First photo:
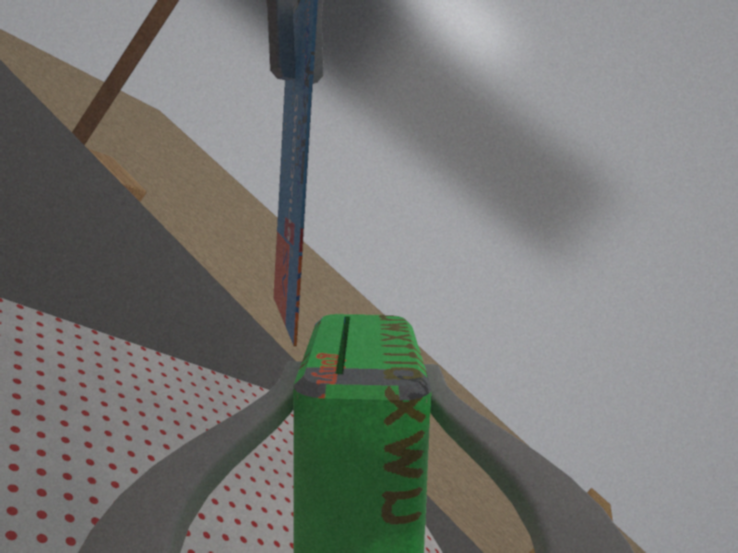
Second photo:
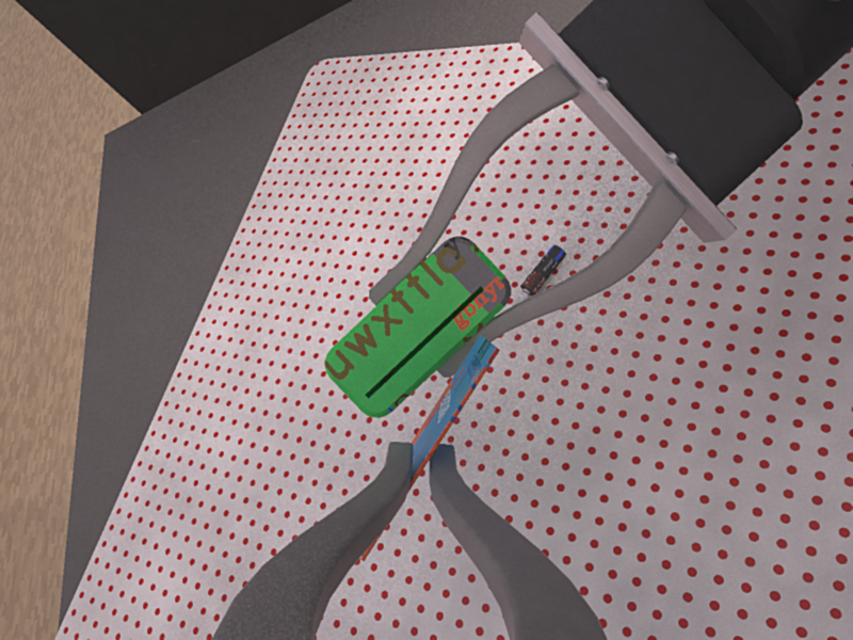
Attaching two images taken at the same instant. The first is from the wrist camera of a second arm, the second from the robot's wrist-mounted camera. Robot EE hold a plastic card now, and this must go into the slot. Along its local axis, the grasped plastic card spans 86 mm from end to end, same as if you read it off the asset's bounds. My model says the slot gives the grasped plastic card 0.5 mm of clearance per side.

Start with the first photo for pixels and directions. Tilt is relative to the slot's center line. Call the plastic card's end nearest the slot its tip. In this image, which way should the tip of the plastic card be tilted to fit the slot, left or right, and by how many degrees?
Right, 3.2 degrees
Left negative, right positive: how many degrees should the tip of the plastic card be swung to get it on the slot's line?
3.2°
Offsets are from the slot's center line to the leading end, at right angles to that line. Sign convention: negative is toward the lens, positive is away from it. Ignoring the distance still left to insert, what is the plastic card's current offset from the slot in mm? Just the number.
11.7
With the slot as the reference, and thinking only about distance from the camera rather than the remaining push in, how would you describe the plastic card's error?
Further from the camera than the target
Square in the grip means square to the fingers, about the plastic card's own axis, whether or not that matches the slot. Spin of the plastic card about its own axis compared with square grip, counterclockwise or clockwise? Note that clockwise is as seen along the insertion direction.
clockwise
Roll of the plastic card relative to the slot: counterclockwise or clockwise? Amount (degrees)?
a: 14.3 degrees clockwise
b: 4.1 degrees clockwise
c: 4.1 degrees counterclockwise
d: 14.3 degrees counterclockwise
d
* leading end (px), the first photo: (283, 318)
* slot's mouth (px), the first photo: (344, 340)
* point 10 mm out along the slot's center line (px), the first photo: (344, 304)
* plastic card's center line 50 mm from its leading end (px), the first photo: (293, 141)
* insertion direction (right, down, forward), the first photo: [-0.02, 0.99, 0.17]
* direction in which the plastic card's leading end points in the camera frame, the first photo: [-0.08, 0.98, 0.17]
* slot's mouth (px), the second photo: (424, 342)
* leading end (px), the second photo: (438, 401)
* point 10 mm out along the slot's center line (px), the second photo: (424, 345)
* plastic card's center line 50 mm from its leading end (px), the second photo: (434, 426)
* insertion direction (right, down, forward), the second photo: [0.02, -0.05, 1.00]
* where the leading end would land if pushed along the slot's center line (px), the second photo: (438, 400)
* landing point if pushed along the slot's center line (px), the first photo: (283, 329)
